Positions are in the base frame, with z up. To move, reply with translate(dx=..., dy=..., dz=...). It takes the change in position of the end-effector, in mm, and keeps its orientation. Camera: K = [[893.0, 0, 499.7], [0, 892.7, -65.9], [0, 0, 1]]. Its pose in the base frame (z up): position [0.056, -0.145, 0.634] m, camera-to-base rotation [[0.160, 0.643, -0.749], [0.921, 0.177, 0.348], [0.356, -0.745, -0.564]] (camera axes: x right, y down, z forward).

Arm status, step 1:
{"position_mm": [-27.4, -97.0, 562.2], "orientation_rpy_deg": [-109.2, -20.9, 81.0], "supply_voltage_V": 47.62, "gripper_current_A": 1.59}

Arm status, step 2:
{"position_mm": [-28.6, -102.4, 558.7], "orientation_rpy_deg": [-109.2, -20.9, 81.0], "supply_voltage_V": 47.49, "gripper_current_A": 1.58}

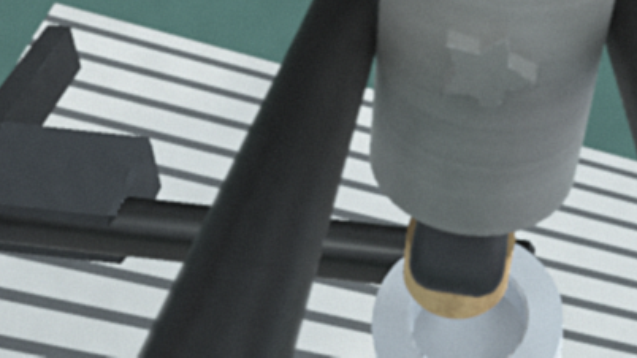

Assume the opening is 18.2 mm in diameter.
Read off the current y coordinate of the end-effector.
-102.4 mm
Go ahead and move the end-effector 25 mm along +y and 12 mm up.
translate(dx=0.0, dy=25.0, dz=12.0)
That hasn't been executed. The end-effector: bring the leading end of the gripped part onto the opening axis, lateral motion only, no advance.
translate(dx=0.8, dy=1.5, dz=0.6)
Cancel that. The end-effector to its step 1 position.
translate(dx=1.2, dy=5.4, dz=3.5)
